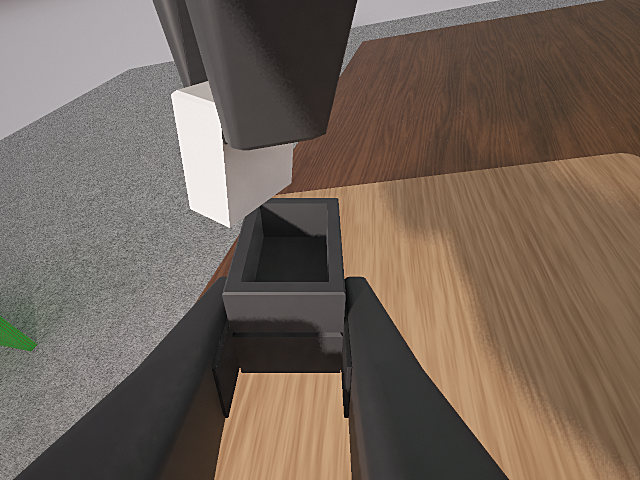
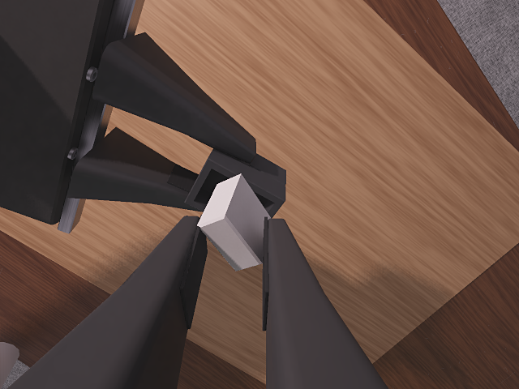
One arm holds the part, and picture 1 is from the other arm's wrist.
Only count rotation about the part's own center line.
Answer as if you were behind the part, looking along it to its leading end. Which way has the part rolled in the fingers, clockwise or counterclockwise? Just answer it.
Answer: Counterclockwise
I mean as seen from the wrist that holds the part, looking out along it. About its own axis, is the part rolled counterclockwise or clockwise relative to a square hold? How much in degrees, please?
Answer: 32° counterclockwise
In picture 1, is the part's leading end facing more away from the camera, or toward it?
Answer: Away
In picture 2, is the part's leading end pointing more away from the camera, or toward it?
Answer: Away
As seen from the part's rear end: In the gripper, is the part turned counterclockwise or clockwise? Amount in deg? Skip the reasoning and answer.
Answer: 32° counterclockwise
